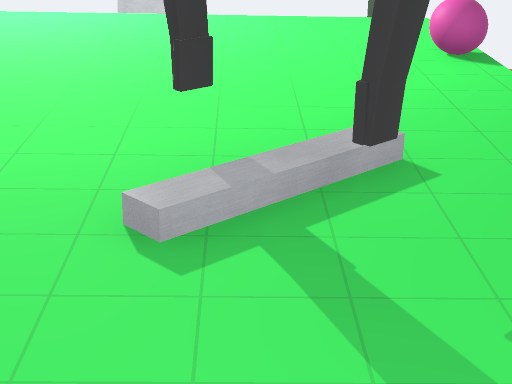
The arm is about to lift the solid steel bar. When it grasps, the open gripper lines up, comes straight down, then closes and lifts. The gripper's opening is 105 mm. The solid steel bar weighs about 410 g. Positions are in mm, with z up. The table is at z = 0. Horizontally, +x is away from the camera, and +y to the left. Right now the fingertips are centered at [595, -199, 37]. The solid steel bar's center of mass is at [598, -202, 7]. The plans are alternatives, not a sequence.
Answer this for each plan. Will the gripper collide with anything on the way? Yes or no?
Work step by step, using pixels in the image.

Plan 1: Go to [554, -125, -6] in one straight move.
Path of the gripper's tip: [274, 110] to [91, 234]
Height above the table: 37 mm to -6 mm
After 83 mm, a finger hits the table at [226, 256].
Answer: Yes

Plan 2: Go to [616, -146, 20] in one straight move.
Path of the gripper's tip: [274, 110] to [160, 132]
Height above the table: 37 mm to 20 mm
Nothing is in the way.
Answer: No

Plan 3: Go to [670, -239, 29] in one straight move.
Path of the gripper's tip: [274, 110] to [345, 90]
Height above the table: 37 mm to 29 mm
Nothing is in the way.
Answer: No
